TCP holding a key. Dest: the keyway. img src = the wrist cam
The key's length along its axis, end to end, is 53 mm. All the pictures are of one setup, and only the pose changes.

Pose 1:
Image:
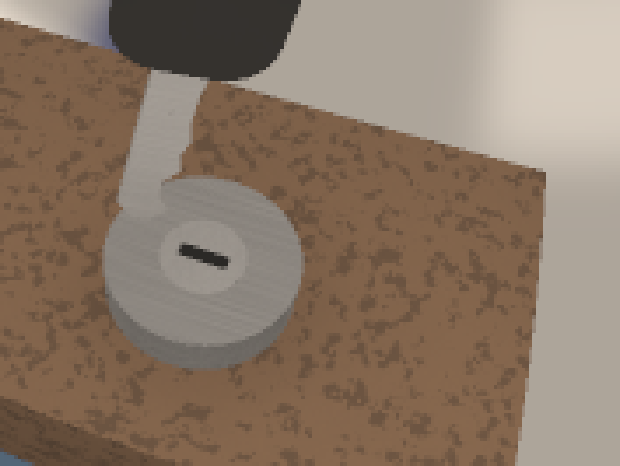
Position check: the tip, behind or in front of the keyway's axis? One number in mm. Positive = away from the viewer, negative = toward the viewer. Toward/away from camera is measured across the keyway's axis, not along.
4.1
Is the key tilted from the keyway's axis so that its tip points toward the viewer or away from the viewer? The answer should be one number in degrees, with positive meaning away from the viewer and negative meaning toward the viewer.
-3
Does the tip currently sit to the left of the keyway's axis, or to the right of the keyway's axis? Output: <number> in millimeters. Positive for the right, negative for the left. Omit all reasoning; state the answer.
-10.2
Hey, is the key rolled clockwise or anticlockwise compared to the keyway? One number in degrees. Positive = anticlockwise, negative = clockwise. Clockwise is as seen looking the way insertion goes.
19

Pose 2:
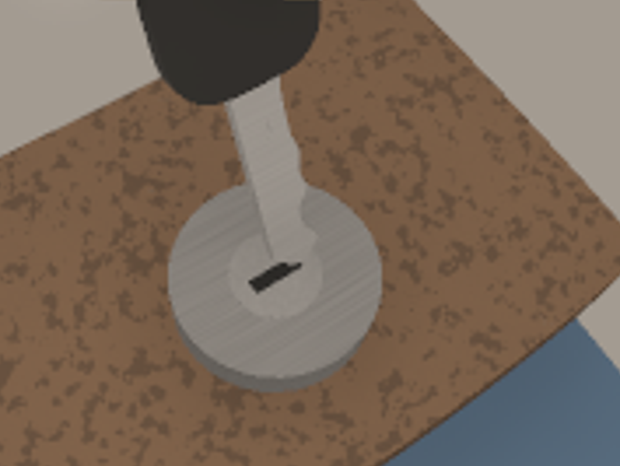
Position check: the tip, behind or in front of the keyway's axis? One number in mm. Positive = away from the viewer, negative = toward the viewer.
2.8
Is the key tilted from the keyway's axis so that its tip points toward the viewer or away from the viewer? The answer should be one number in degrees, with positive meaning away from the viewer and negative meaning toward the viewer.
-21
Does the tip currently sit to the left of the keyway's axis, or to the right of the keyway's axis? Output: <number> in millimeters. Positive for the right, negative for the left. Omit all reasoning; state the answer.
2.7
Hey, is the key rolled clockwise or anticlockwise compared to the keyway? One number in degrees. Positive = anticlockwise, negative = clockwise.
0

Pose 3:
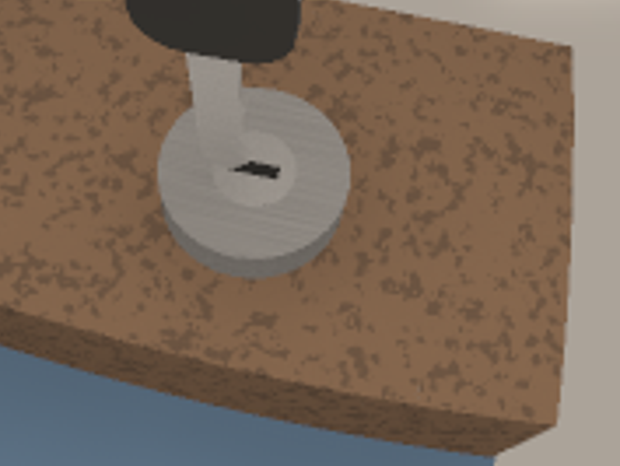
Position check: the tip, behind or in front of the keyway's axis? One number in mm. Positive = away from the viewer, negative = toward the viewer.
1.0
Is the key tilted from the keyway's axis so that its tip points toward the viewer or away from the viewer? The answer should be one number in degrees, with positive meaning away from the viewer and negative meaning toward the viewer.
0
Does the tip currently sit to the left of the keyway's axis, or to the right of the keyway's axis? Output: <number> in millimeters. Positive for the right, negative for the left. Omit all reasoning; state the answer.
-4.4
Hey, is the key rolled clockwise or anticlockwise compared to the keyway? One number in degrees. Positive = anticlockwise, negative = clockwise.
0

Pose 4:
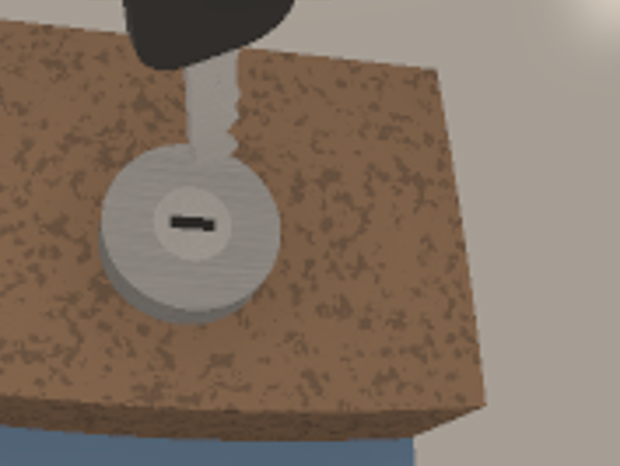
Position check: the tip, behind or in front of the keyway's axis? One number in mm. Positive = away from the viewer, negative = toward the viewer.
6.5
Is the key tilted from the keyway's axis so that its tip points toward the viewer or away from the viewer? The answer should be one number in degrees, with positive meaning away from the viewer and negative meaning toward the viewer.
4
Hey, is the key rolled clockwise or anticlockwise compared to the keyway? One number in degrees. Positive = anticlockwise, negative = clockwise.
24

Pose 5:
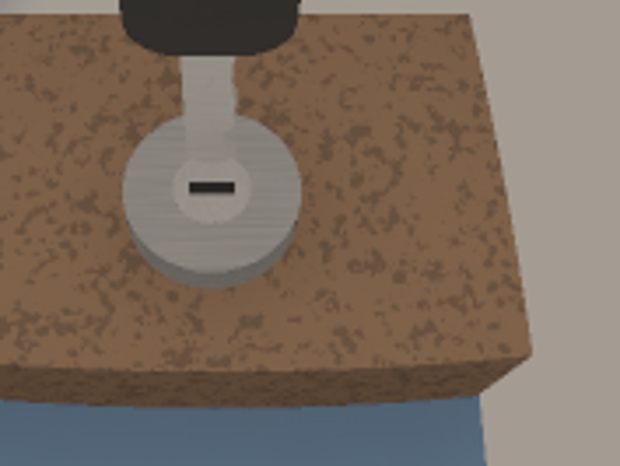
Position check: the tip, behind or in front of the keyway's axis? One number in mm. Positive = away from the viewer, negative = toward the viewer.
0.0
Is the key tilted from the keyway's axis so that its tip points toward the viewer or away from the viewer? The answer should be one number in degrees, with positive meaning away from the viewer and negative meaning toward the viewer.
0
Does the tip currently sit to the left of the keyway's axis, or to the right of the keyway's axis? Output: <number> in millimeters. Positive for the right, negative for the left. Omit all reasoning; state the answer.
0.0
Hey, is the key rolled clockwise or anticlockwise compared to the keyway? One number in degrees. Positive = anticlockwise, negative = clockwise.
0

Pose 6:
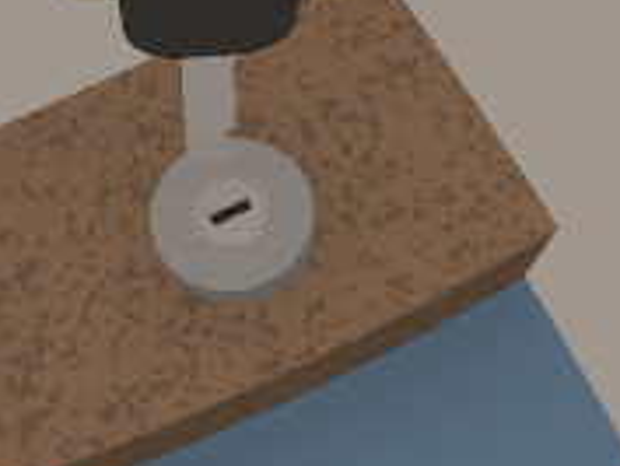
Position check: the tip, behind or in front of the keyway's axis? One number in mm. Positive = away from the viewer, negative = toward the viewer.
0.0
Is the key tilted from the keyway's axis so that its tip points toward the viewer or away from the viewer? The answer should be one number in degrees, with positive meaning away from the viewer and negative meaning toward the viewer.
0
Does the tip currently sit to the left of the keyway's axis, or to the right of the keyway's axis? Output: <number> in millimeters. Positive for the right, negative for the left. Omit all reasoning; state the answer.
0.0
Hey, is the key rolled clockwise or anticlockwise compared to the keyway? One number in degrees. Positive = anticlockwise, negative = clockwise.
-18

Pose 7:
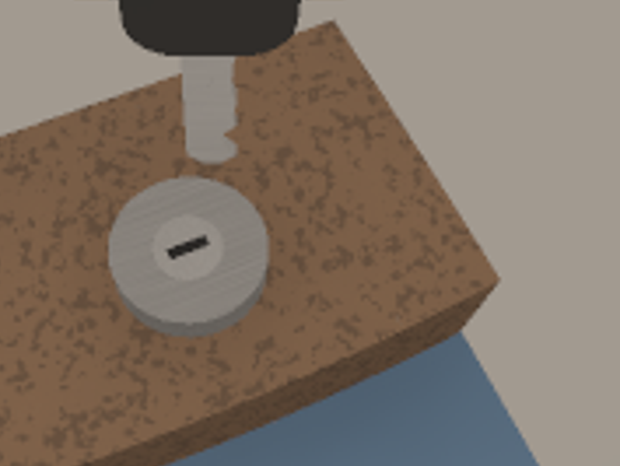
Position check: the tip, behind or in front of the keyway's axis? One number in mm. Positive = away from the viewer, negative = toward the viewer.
2.0
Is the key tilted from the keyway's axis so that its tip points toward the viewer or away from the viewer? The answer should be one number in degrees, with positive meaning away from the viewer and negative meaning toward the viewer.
2
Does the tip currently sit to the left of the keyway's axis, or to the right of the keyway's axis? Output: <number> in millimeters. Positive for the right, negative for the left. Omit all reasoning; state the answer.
5.5
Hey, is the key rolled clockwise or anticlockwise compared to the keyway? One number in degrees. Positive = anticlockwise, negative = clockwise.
-23

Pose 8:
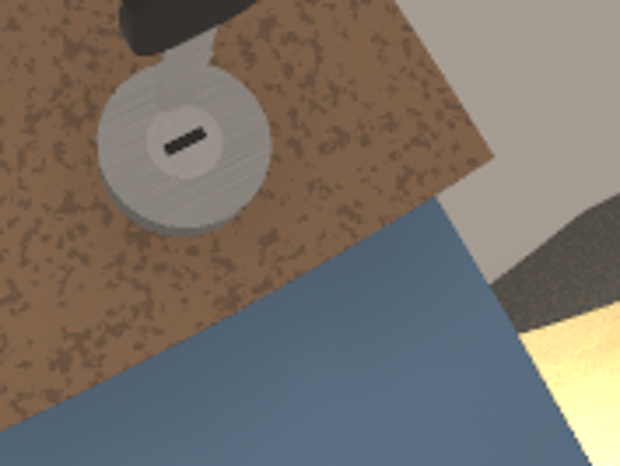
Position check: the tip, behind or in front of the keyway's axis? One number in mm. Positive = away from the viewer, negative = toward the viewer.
3.1
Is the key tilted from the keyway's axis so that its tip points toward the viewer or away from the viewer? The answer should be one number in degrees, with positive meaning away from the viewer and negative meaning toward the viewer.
0
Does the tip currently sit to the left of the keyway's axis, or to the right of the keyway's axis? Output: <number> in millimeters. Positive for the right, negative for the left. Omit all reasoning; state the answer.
-2.8
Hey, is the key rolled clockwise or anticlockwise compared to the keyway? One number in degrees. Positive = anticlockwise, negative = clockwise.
2
